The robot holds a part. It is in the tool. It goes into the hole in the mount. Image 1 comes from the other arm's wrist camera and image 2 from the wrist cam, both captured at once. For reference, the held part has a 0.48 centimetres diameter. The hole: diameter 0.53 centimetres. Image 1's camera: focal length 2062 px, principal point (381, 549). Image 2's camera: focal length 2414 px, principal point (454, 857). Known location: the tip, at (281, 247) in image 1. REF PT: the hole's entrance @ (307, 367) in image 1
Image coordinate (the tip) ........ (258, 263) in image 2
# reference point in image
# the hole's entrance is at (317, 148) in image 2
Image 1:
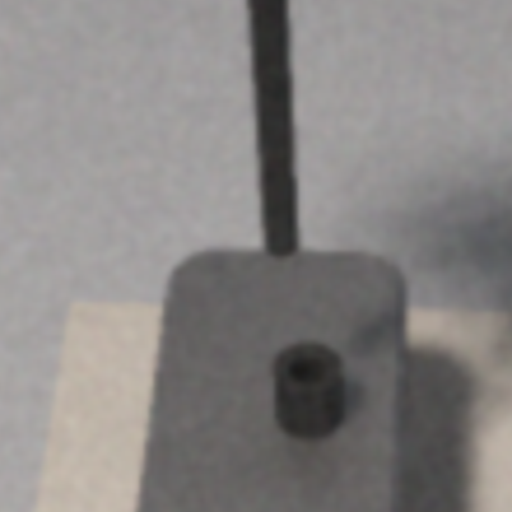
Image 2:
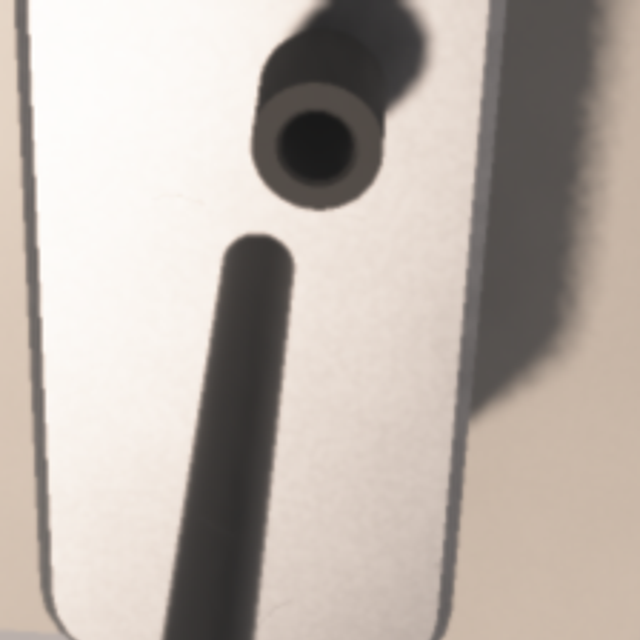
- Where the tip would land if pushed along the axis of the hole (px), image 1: (287, 359)
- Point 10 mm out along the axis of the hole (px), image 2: (310, 209)
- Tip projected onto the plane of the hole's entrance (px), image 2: (277, 126)

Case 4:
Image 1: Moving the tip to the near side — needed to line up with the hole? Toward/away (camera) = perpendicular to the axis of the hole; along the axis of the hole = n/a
Yes

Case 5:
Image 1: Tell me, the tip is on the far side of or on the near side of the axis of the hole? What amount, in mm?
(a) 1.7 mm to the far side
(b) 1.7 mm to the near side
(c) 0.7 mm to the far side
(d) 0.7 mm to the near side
a
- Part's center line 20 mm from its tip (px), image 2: (237, 420)
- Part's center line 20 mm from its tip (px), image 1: (275, 129)
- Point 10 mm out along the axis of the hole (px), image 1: (305, 317)
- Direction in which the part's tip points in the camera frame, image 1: [0.00, 0.61, 0.79]

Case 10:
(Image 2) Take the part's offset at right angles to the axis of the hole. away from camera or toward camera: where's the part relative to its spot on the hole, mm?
toward camera, 1.2 mm

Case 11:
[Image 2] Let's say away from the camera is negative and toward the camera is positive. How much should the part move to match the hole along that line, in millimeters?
-1.2 mm
